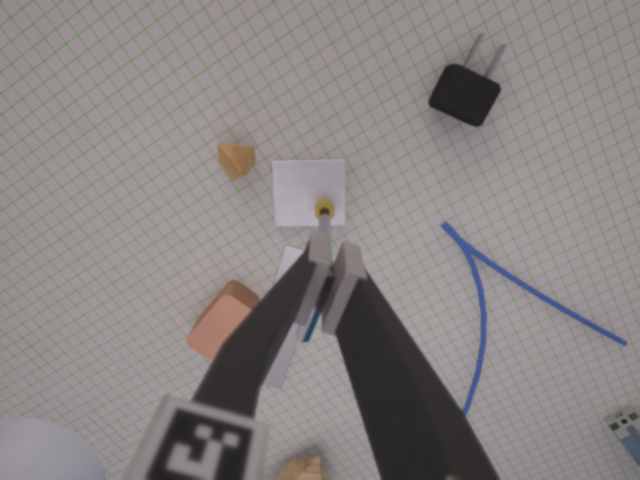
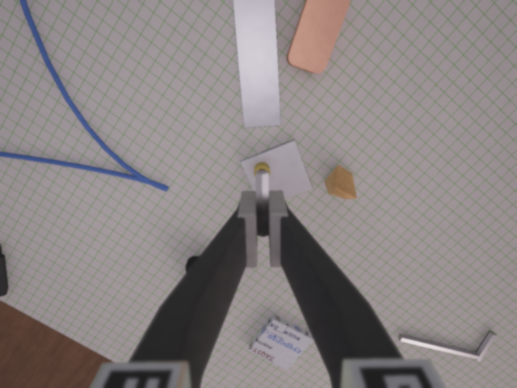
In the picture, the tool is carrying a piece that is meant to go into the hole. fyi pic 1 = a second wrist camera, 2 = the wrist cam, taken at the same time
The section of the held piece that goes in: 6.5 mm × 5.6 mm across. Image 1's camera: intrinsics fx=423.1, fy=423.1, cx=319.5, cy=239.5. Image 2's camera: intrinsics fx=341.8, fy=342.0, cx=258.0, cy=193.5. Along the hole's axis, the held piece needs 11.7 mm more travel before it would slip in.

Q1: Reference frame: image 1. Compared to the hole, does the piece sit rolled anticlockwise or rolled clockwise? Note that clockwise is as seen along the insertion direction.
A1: Clockwise

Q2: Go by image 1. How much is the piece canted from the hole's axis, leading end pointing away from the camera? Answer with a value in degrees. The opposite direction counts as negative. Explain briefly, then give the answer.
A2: Leading end at (324, 218)
50 mm back along its center line: (325, 253)
If it were straight, that would be at (325, 254)
The difference has a component of 0.7 px nearer to the camera
At about 2.13 px/mm, that's 0.7 / 2.13 = 0.3 mm
Its tail end leans asin(0.3 / 50) = 0° that way
=> 0

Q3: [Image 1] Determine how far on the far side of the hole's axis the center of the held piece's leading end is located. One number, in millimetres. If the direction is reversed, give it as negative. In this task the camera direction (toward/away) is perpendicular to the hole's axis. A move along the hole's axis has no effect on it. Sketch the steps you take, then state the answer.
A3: Image 1: leading end at (324, 218), hole at (324, 212)
Image 2: leading end at (262, 177), hole at (261, 172)
Let g be the gap along the axis, d the offset away from image 1's camera, and s the offset to the right in image 1
s ≈ 0.0 mm
In image 1 it looks 3.4 mm out along the axis: 0.29 g + 0.96 d = 3.4
In image 2 it looks 3.3 mm out along the axis: 0.28 g - 0.89 d + 0.36 s = 3.3
Solving: g = 11.8 mm, d = 0.0 mm
=> 0.0
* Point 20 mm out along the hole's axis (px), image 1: (324, 223)
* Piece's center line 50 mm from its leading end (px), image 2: (262, 206)
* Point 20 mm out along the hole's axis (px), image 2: (262, 181)
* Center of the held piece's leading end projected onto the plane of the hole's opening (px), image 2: (262, 172)
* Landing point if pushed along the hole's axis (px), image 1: (324, 212)

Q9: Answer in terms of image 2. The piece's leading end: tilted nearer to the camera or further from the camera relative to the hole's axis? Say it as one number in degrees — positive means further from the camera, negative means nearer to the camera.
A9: 0
